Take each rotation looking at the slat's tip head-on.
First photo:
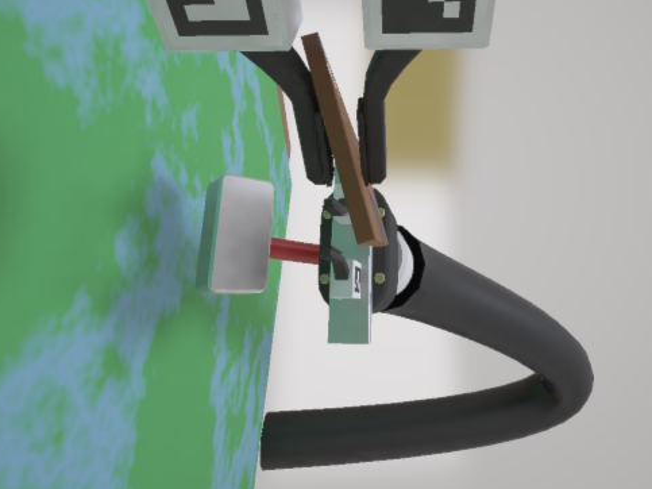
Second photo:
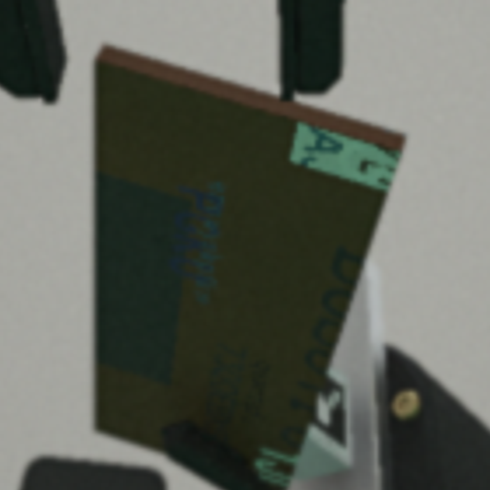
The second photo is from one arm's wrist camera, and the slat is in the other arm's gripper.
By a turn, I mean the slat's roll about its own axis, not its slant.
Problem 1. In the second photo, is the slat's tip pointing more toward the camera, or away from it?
toward
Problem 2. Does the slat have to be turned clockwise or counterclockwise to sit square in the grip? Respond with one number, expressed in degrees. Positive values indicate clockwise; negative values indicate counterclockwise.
-16
